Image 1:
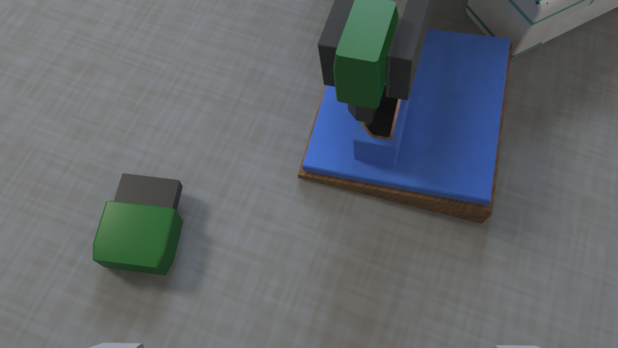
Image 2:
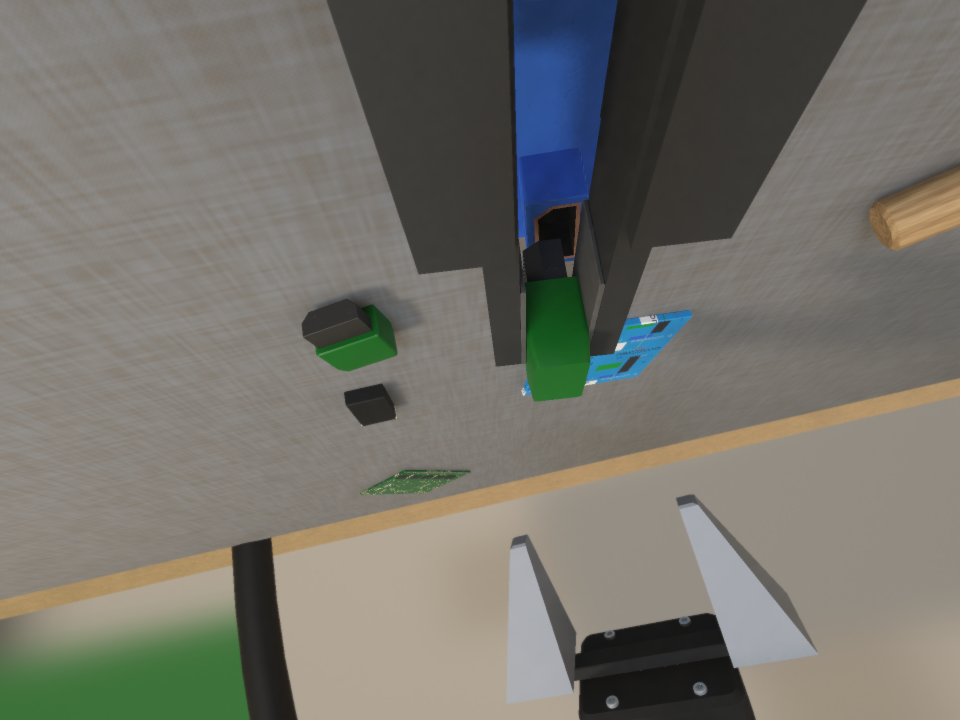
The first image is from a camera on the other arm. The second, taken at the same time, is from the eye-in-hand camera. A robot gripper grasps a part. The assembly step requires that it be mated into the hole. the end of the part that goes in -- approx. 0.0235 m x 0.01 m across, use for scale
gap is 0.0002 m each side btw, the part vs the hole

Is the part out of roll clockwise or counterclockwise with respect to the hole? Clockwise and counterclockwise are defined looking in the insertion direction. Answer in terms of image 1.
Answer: Clockwise

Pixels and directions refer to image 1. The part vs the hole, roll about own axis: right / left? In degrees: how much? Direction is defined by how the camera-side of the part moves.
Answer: Left, 3°

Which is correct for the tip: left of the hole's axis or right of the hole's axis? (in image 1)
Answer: Left

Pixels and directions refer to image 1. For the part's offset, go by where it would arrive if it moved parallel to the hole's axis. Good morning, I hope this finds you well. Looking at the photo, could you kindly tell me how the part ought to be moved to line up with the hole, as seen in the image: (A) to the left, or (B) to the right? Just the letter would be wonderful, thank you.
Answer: B
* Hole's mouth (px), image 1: [382, 109]
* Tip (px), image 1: [366, 95]
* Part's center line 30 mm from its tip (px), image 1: [366, 41]
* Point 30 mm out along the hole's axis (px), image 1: [383, 59]
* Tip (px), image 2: [540, 264]
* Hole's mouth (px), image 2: [556, 234]
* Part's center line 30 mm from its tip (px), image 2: [556, 361]
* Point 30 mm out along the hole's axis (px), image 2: [572, 327]
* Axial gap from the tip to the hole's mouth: 9 mm
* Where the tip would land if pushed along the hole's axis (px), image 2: [536, 238]
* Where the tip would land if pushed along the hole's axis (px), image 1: [367, 108]
